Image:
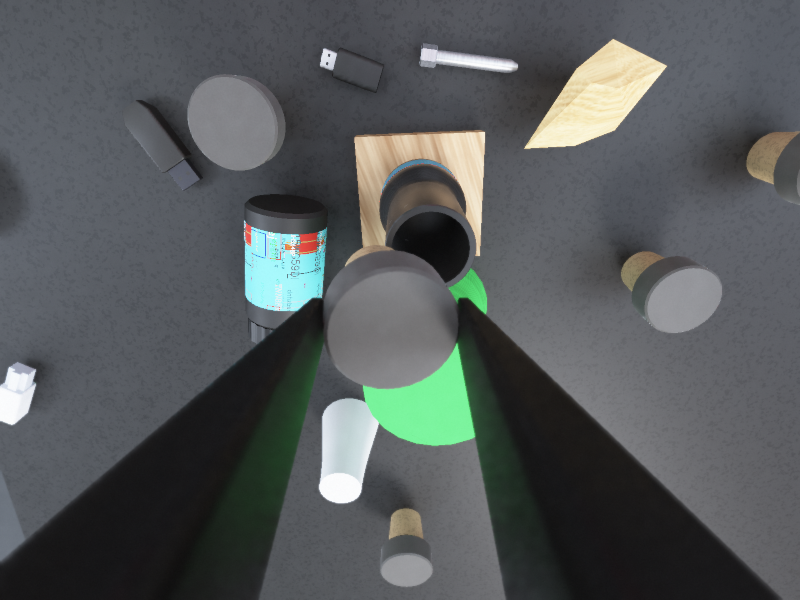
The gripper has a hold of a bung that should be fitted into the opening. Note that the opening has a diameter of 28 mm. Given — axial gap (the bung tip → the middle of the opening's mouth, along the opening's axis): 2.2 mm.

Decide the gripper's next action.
Swing the bung's rear end 10° to the left, pivoting on its leading end. Shift the bung 20 mm to the right and 9 mm toward the viewer. Then push it straight in.
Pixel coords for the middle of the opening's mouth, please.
x=430, y=250
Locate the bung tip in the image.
x=375, y=276
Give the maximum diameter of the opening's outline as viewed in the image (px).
79
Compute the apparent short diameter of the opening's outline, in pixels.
74
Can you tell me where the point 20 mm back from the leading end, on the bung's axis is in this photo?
x=383, y=299
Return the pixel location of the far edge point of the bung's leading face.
x=377, y=306
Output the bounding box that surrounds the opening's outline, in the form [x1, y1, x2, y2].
[391, 211, 469, 286]
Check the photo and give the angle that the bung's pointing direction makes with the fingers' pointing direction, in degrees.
10
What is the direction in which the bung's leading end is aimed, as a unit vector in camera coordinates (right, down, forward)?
[-0.17, -0.41, 0.90]
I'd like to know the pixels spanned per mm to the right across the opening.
2.8
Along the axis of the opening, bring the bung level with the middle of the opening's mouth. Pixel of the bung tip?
x=376, y=274
